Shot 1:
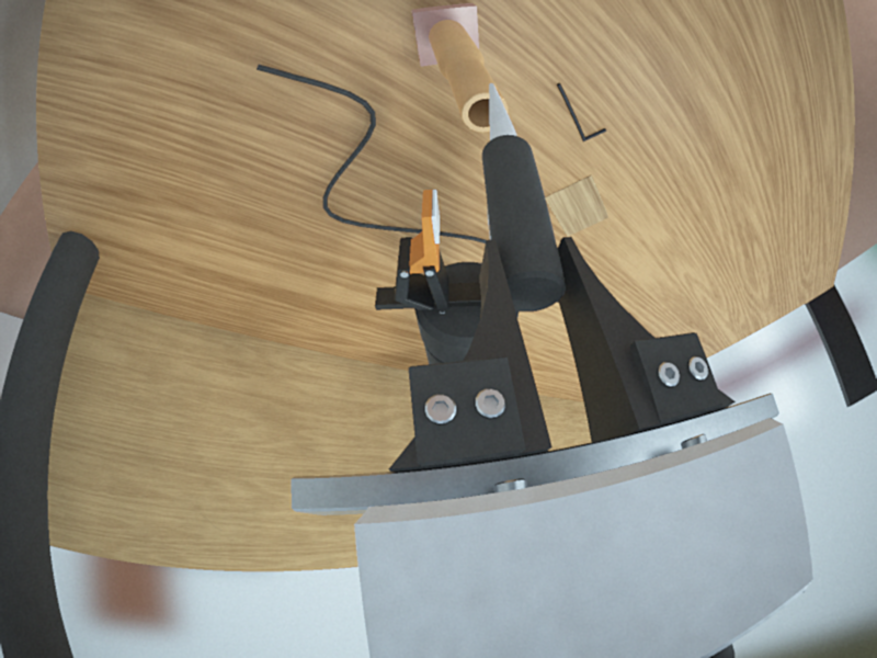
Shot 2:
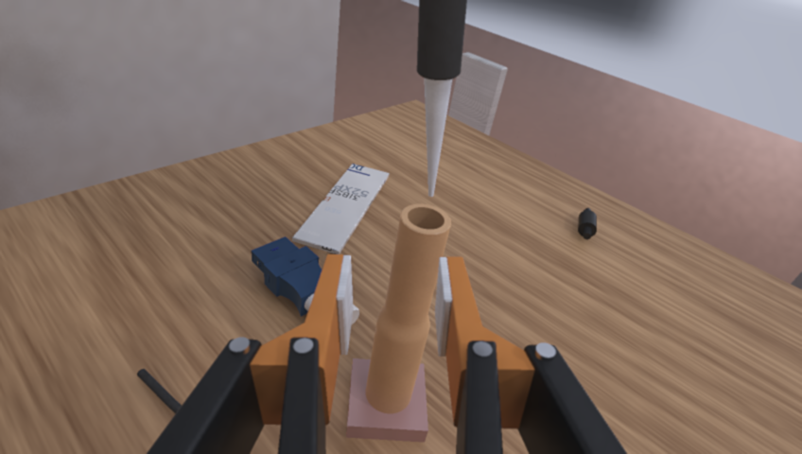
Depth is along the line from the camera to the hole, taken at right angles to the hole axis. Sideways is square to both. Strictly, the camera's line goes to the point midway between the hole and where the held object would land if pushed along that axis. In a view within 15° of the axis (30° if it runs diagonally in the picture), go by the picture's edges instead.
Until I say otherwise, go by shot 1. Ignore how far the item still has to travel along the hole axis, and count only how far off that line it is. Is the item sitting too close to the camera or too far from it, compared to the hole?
Too close
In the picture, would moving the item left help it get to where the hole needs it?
Yes
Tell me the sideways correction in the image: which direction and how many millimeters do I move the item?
Left, 8.2 mm
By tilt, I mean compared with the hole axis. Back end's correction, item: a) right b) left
a
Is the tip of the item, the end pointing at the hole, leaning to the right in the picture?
Yes
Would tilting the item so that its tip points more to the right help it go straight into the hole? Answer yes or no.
no
